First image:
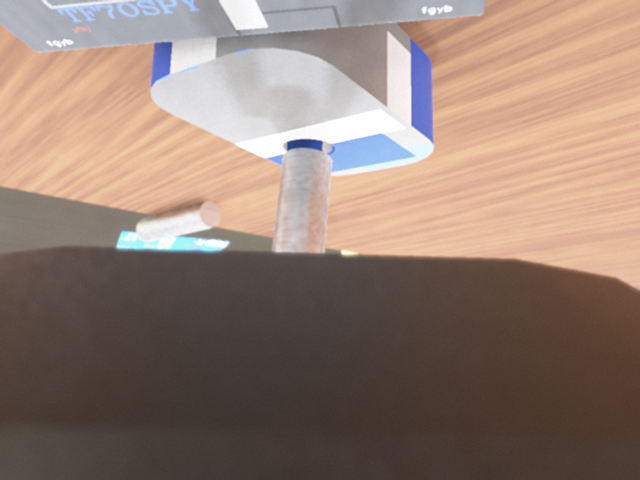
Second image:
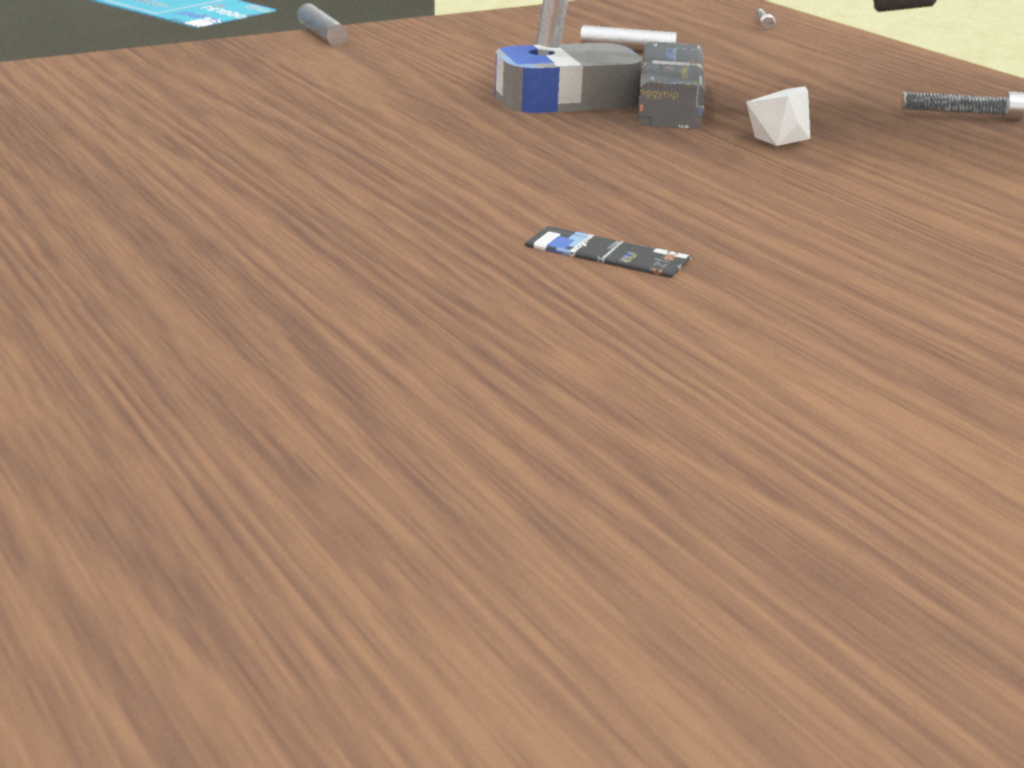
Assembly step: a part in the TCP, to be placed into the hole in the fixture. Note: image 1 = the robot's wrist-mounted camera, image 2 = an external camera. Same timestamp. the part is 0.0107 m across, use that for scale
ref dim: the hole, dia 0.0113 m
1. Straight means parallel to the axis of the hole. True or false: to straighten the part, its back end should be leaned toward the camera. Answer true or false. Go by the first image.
false
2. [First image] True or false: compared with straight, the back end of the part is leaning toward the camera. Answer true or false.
true
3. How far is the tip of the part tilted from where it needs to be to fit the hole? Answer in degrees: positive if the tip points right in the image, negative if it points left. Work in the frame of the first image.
+4.0°
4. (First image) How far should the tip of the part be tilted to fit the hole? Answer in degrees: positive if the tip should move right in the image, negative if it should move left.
-4.0°
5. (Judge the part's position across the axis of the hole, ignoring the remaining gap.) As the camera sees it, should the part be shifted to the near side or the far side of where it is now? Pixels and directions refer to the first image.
the far side
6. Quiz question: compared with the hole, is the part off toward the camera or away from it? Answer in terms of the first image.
Toward it
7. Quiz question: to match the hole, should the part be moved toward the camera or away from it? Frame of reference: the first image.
Away from it
